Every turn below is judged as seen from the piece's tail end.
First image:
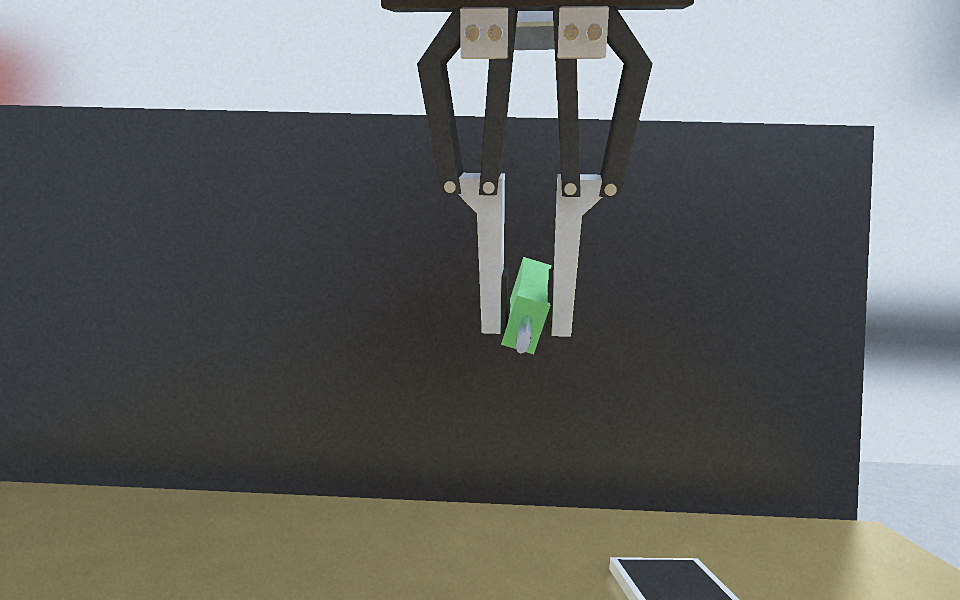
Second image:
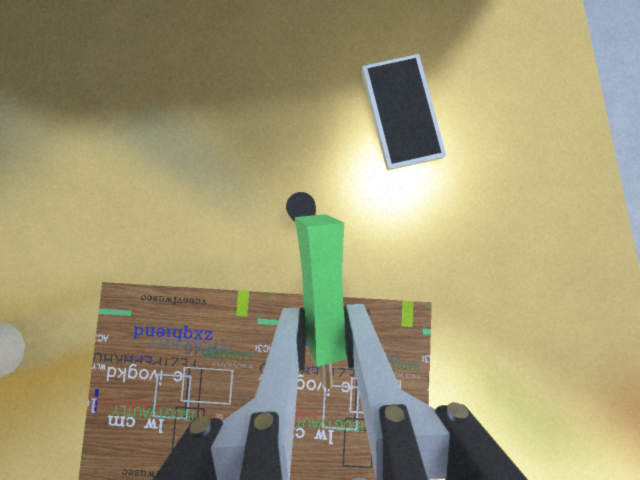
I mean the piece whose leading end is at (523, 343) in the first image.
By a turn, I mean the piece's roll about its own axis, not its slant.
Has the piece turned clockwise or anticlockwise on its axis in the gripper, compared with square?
anticlockwise
